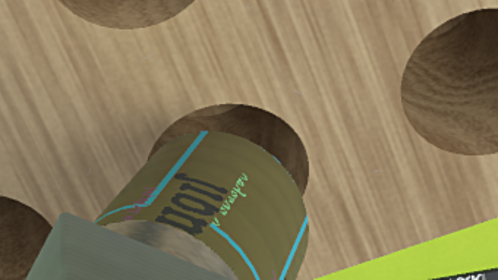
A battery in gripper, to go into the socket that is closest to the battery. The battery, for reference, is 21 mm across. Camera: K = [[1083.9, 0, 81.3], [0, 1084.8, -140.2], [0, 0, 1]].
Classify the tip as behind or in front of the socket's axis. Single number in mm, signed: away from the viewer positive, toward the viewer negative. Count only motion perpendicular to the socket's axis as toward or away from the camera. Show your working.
Tip at (219, 217), socket at (227, 174)
Gap along the axis ≈ 15.2 mm
Pushed straight in, it lands at (204, 142)
Its miss has a component of 36.1 px toward the viewer
Scale that way ≈ 6.42 px/mm
Offset = 36.1 / 6.42 = 5.6 mm
Answer: -5.6
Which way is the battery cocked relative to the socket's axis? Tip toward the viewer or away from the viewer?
away
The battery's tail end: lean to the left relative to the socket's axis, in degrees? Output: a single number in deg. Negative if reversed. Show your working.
Tip at (219, 217)
10 mm back along its center line: (197, 253)
If it were straight, that would be at (231, 276)
The difference has a component of 28.4 px to the left
At about 9.17 px/mm, that's 28.4 / 9.17 = 3.1 mm
Its tail end leans asin(3.1 / 10) = 18° that way, so its tip points to the right
Answer: 18
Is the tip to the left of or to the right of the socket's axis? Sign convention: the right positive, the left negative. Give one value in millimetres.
-2.0
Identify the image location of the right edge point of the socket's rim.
(308, 159)
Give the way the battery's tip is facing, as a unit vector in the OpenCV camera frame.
[0.36, -0.08, 0.93]
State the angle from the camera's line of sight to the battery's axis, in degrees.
27
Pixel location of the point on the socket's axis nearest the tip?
(244, 252)
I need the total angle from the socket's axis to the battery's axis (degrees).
26
